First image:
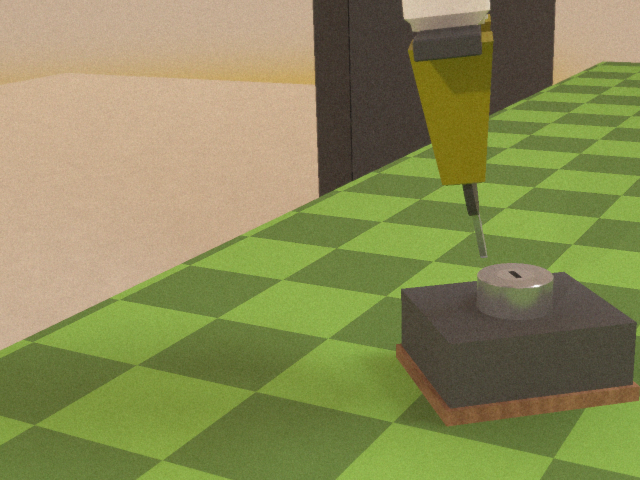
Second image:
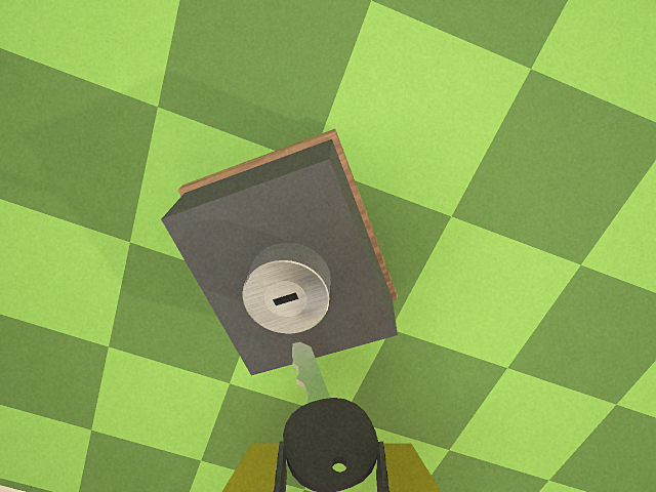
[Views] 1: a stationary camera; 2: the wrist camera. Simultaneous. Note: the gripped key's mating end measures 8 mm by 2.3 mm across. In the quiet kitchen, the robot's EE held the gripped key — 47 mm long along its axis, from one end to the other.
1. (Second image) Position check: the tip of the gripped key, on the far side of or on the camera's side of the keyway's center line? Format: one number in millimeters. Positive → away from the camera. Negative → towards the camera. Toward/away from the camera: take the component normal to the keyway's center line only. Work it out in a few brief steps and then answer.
The second image: tip at (296, 345), keyway at (285, 299)
The first image: tip at (484, 255), keyway at (515, 274)
Let g be the gap along the axis, d the offset away from the second image's camera, and s the offset to the right in the second image
s ≈ 6.2 mm
In the second image it looks 13.6 mm out along the axis: 0.56 g + 0.83 d - 0.03 s = 13.6
In the first image it looks 6.7 mm out along the axis: 0.95 g + 0.05 d - 0.32 s = 6.7
Solving: g = 8.6 mm, d = 10.8 mm
Answer: +10.8
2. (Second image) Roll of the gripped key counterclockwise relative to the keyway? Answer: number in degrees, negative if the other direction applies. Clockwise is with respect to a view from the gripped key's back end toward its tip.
-21
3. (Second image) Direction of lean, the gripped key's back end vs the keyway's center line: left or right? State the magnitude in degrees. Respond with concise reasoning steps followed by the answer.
Tip at (296, 345)
30 mm back along its center line: (324, 425)
If it were straight, that would be at (285, 417)
The difference has a component of 41.3 px right
At about 3.71 px/mm, that's 41.3 / 3.71 = 11.1 mm
Its back end leans asin(11.1 / 30) = 22° that way, so its tip points left
Answer: 22 degrees right
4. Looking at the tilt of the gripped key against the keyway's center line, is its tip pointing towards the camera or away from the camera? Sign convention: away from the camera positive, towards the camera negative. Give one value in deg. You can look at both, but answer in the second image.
-6
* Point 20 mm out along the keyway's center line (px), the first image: (516, 224)
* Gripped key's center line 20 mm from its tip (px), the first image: (475, 213)
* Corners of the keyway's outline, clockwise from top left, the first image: (507, 271), (514, 270), (522, 277), (516, 278)
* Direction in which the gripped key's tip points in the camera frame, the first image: [0.25, 0.78, 0.57]
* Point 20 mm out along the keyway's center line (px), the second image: (277, 337)
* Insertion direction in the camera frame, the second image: [0.03, -0.44, 0.89]
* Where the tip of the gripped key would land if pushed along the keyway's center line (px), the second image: (299, 328)
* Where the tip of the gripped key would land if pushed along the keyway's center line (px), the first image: (483, 277)
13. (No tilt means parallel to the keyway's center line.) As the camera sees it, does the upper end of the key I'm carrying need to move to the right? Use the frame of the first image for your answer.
Yes
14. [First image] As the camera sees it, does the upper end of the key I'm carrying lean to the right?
No
